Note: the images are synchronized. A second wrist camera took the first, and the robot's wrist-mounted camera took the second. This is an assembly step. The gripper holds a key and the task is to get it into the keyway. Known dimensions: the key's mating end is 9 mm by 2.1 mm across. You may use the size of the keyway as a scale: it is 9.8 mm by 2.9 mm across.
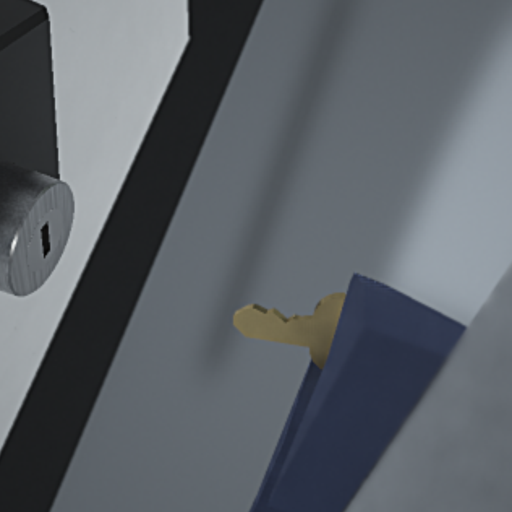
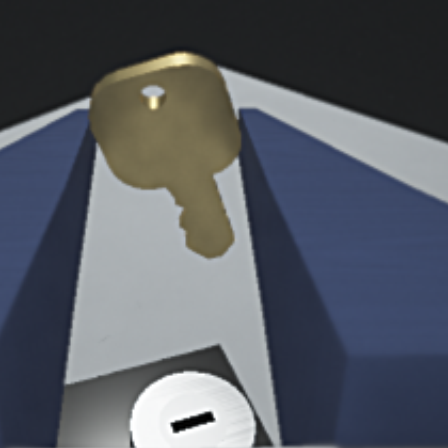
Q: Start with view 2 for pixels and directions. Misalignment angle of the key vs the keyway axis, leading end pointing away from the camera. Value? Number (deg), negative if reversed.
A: 10
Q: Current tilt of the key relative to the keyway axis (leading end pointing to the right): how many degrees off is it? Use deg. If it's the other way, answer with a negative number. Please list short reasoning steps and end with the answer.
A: Leading end at (215, 253)
30 mm back along its center line: (167, 128)
If it were straight, that would be at (220, 108)
The difference has a component of 51.9 px to the left
At about 6.11 px/mm, that's 51.9 / 6.11 = 8.5 mm
Its rear end leans asin(8.5 / 30) = 16° that way, so its leading end points to the right
Final answer: 16
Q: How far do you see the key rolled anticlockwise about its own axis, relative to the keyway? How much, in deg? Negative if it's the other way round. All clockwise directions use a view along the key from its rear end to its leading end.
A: -18
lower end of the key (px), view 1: (234, 317)
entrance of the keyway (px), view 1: (45, 240)
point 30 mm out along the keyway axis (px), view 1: (177, 285)
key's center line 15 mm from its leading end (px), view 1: (293, 327)
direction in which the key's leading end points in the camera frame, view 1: [-0.99, -0.16, 0.05]
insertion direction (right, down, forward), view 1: [-0.92, -0.33, -0.22]
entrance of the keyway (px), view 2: (192, 422)
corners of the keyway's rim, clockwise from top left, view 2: (169, 422), (211, 410), (216, 421), (173, 434)
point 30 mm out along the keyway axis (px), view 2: (194, 316)
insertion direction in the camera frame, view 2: [0.00, 0.90, 0.43]
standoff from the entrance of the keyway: 45.1 mm
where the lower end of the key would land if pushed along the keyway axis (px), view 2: (209, 421)
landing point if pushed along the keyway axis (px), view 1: (44, 253)
